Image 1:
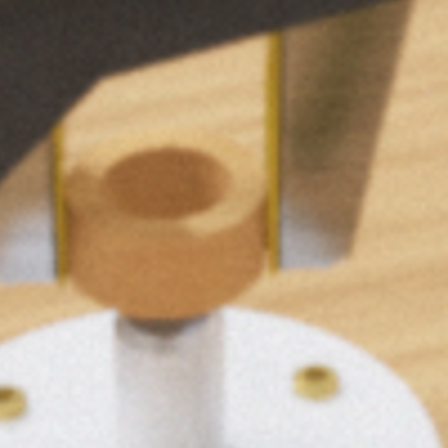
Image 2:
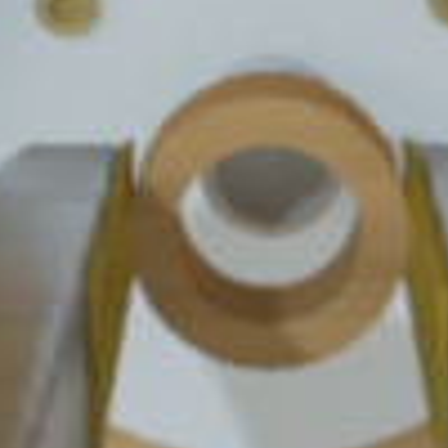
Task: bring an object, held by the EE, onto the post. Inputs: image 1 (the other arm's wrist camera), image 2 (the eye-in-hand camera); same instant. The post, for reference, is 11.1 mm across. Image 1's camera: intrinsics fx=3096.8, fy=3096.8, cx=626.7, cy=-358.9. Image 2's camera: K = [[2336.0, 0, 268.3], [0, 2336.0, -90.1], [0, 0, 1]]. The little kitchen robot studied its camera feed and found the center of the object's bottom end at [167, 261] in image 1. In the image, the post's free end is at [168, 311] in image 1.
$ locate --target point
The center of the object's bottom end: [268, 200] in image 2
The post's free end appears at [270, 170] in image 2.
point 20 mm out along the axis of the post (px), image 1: [167, 138]
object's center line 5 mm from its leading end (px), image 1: [166, 218]
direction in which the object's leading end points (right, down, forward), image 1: [-0.05, 0.92, 0.40]
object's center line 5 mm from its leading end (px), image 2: [268, 219]
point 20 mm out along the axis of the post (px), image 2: [270, 245]
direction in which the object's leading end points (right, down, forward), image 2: [0.00, -0.14, 0.99]
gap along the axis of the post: 6.3 mm
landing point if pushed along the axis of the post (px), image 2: [268, 178]
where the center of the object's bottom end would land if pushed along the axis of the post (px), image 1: [167, 315]
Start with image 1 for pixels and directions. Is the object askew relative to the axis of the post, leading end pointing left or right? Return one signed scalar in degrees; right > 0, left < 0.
0.0
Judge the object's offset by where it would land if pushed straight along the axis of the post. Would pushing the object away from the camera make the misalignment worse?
No
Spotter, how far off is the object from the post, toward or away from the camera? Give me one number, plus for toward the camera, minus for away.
+0.6 mm
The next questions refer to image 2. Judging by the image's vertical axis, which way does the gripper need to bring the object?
Up
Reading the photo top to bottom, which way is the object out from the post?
Toward the bottom
